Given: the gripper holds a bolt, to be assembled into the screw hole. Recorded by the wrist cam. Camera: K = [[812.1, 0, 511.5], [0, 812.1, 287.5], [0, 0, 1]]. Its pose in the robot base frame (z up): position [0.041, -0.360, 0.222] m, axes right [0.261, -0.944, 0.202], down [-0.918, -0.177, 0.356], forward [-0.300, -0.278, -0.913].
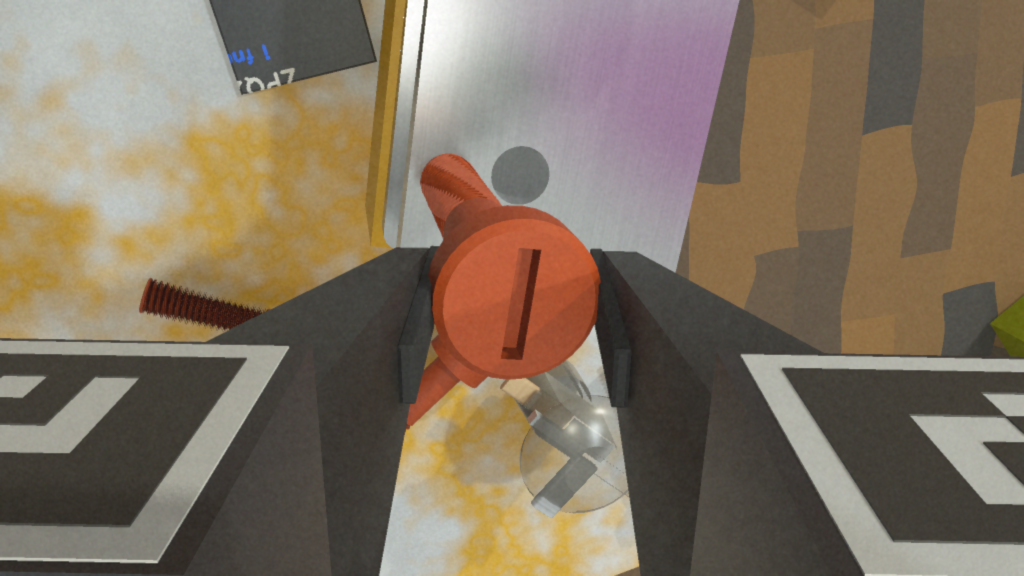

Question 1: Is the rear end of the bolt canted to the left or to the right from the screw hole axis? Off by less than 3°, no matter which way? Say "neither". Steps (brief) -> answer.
Tip at [447, 180]
50 mm back along its center line: [504, 276]
If it were straight, that would be at [502, 278]
The difference has a component of 1.6 px to the right
At about 8.26 px/mm, that's 1.6 / 8.26 = 0.2 mm
Its rear end leans asin(0.2 / 50) = 0° that way
=> neither

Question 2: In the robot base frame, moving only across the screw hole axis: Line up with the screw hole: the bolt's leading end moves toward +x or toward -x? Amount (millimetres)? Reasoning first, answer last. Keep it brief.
Move to the right ≈ 13.4 mm, along [0.27, -0.96, 0.00]
Move toward the bottom of the picture ≈ 0.2 mm, along [-0.96, -0.27, 0.00]
x: 13.4 × 0.27 + 0.2 × -0.96 = 3.4 mm
=> +x, 3.4 mm

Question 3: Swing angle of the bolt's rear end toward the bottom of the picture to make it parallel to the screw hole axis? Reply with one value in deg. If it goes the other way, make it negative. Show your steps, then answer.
Tip at [447, 180]
50 mm back along its center line: [504, 276]
If it were straight, that would be at [502, 278]
The difference has a component of 1.8 px toward the top of the picture
At about 7.86 px/mm, that's 1.8 / 7.86 = 0.2 mm
Its rear end leans asin(0.2 / 50) = 0° that way
=> 0

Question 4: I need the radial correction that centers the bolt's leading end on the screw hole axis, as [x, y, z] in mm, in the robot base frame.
[3.3, -13.0, 0.0]

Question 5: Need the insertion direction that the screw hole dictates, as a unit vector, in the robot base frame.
[0.00, 0.00, -1.00]

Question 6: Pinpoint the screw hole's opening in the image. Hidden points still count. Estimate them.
[520, 175]

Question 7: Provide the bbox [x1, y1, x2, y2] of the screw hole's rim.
[491, 146, 549, 204]

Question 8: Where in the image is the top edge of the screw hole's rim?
[520, 146]

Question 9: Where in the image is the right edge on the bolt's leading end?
[474, 179]

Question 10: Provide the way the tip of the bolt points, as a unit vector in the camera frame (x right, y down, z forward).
[-0.21, -0.35, 0.91]

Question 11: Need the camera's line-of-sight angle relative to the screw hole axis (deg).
18°

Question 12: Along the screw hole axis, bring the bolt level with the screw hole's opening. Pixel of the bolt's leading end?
[446, 178]

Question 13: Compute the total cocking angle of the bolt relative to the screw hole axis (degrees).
0°
